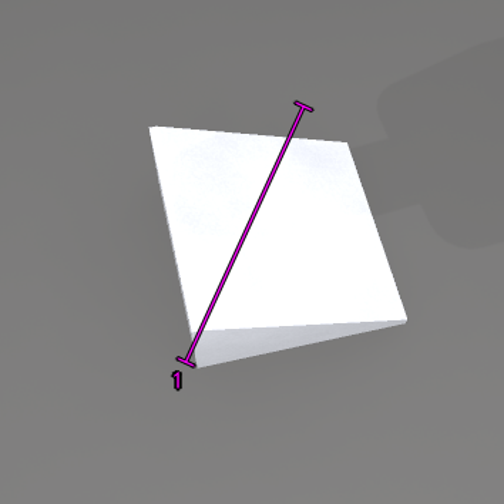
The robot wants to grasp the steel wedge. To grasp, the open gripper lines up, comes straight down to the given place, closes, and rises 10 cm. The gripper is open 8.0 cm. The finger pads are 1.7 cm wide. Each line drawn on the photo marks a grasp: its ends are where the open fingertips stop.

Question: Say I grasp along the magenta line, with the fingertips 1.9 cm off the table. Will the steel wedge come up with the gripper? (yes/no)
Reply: no
